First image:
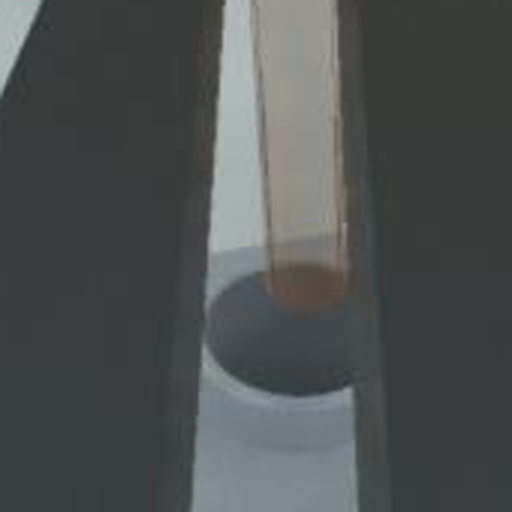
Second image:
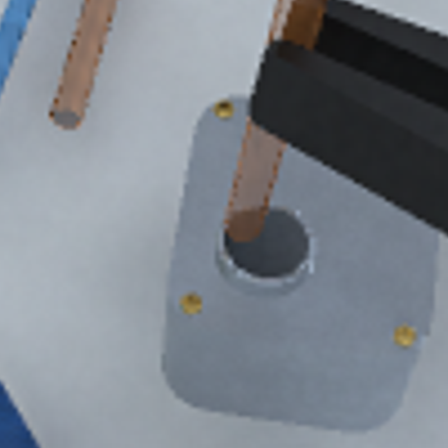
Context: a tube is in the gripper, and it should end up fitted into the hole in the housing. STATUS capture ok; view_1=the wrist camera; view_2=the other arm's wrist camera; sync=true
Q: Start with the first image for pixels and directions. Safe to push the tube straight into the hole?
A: No. Tilt the tube's upper end 3 deg right and 4 deg away from the camera, pivoting on its leading end. Shift the tube 5.8 mm toward the camera. Then push it straight in.
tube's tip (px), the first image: (307, 282)
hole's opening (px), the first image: (296, 328)
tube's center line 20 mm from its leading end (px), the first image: (299, 116)
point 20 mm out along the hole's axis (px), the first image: (299, 147)
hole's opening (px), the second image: (266, 242)
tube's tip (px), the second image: (242, 226)
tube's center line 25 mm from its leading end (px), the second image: (261, 155)
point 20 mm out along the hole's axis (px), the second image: (277, 180)
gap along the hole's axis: 0.5 mm
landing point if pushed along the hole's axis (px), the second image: (242, 227)
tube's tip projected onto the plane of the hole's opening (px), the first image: (307, 286)
